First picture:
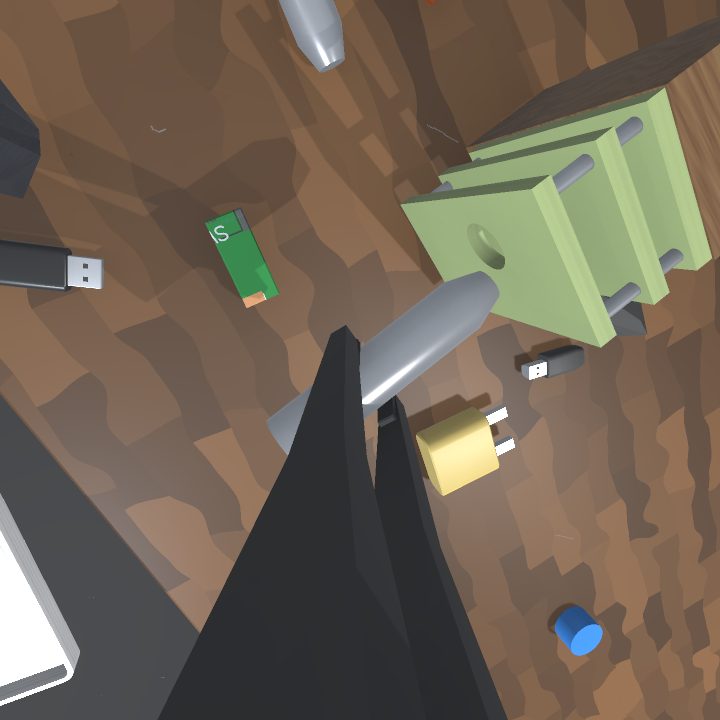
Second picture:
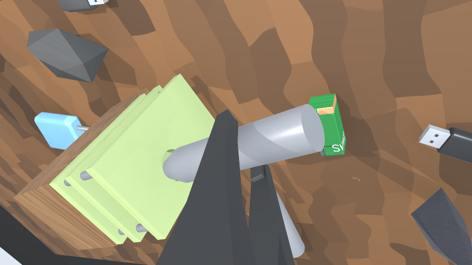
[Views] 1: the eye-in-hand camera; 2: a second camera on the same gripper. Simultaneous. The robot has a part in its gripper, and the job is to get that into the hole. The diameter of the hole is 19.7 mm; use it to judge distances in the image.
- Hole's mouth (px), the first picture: (485, 247)
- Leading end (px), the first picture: (487, 284)
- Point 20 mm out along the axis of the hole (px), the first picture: (442, 280)
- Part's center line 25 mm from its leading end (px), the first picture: (430, 329)
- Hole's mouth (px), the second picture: (174, 165)
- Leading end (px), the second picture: (171, 168)
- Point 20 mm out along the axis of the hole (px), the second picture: (198, 157)
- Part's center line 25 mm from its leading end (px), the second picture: (203, 159)
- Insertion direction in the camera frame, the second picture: [-0.77, 0.26, 0.57]
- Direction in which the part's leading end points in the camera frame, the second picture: [-0.77, 0.25, 0.59]
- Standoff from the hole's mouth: 11.6 mm
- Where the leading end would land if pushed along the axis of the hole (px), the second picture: (157, 172)
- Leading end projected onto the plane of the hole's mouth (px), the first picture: (514, 264)

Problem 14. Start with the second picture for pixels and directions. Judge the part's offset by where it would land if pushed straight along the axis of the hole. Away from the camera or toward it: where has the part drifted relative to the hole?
Toward it

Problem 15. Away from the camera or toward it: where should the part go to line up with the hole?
Away from it

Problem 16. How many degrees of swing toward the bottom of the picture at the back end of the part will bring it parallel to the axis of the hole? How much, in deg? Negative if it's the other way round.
-1
